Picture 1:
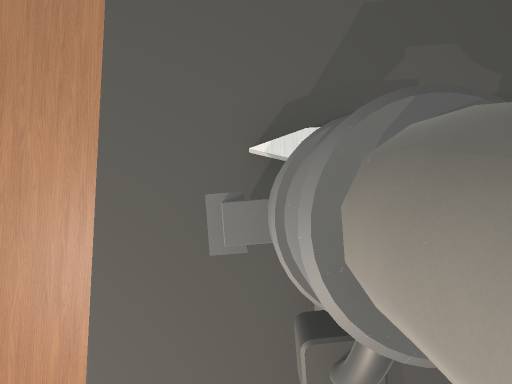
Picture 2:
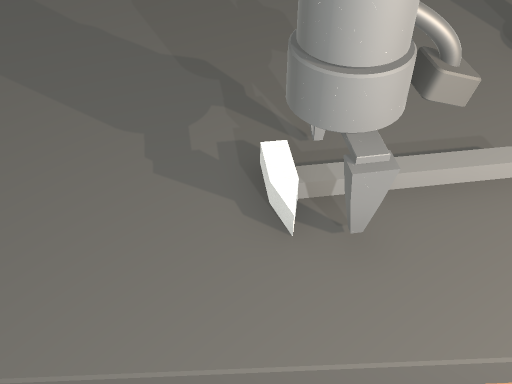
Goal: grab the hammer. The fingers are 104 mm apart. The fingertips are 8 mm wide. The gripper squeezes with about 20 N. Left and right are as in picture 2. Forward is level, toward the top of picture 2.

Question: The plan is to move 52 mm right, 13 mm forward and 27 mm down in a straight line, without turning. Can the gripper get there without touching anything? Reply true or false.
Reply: false
